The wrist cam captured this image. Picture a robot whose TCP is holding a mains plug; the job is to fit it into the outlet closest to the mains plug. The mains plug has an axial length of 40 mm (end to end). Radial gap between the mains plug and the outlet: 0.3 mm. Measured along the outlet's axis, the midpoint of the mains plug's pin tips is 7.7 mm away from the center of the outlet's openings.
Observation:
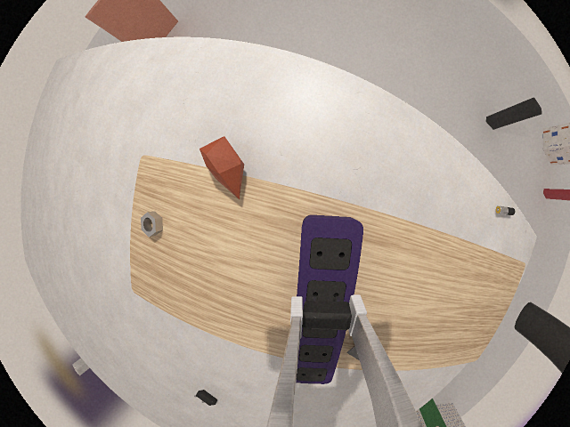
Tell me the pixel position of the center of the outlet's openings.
(325, 294)

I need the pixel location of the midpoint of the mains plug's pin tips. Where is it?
(326, 297)

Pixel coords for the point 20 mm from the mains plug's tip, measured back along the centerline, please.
(326, 309)

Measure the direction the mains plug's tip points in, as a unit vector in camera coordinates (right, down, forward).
[0.18, -0.06, 0.98]

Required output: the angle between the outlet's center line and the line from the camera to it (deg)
29

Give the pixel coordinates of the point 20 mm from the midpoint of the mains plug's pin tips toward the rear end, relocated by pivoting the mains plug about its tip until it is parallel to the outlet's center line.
(328, 310)

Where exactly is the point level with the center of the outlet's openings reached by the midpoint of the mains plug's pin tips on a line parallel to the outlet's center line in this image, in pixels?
(325, 293)

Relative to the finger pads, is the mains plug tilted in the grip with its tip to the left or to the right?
right

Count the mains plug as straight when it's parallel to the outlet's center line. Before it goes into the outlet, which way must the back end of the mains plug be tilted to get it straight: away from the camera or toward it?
The back end must be tilted 2° away from the camera.

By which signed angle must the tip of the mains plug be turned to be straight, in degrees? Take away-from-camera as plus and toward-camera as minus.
-2°

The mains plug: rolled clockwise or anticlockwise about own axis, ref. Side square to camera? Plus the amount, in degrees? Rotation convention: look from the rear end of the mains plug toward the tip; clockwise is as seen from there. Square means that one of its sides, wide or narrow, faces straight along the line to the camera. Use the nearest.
5 degrees clockwise

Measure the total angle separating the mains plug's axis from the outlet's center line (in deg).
4
